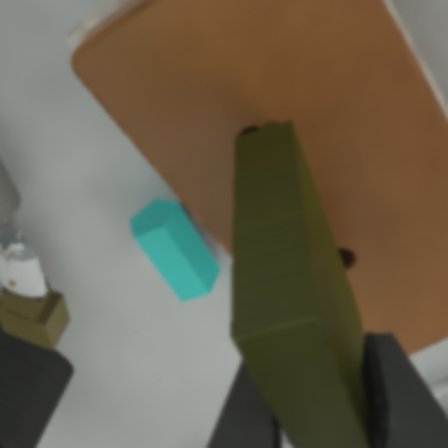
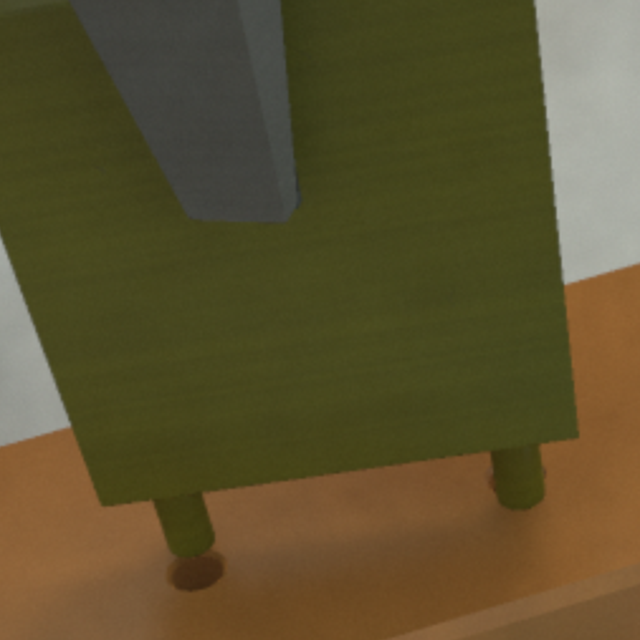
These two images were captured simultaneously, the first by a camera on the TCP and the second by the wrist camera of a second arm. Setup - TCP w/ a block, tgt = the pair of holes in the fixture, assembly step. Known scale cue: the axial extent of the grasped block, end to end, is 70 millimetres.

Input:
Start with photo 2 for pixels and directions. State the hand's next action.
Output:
Twist the block 14 degrees counterclockwise, as seen from its back end. Then guide it straight in.

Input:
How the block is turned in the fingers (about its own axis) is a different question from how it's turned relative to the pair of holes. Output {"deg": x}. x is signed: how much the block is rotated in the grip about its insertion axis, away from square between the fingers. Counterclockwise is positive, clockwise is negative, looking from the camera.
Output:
{"deg": 18}

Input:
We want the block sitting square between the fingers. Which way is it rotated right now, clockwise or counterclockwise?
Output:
Right now it's rotated counterclockwise, by 18°.
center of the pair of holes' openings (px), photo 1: (300, 203)
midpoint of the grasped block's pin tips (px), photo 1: (300, 204)
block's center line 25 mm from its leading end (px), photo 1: (308, 269)
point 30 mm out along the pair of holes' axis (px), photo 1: (310, 284)
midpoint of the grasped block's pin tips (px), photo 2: (356, 521)
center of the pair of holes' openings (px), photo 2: (356, 522)
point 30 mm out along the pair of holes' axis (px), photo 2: (308, 315)
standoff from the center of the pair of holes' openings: 0.2 mm
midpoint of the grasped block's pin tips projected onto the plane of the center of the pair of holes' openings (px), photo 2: (356, 522)
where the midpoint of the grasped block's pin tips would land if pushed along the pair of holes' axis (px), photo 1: (300, 203)
